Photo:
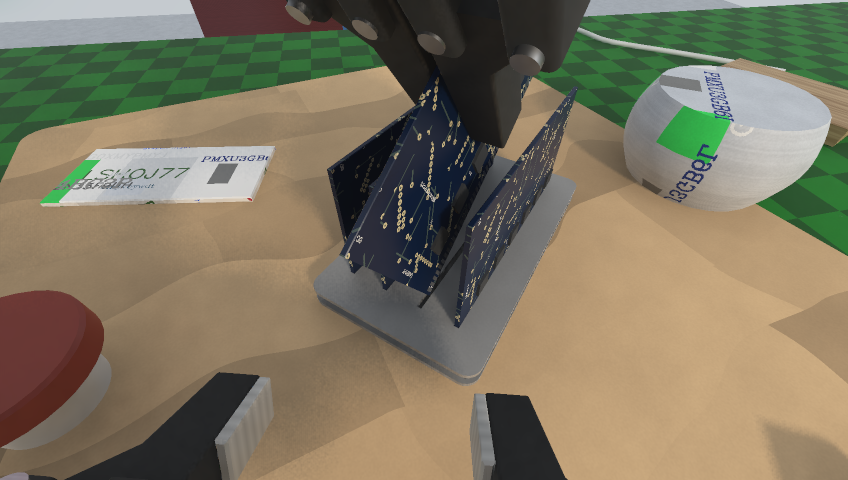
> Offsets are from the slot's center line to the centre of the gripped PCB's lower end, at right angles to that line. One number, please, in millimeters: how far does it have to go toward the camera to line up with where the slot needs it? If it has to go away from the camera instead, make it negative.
-8.1 mm

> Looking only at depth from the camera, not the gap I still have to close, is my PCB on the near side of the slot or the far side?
It's on the near side.

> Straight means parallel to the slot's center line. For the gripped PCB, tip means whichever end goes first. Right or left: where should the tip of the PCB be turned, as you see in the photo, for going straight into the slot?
left

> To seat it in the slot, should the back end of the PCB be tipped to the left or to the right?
right

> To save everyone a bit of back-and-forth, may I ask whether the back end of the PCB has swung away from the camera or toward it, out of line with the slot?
Toward

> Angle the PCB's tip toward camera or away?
toward
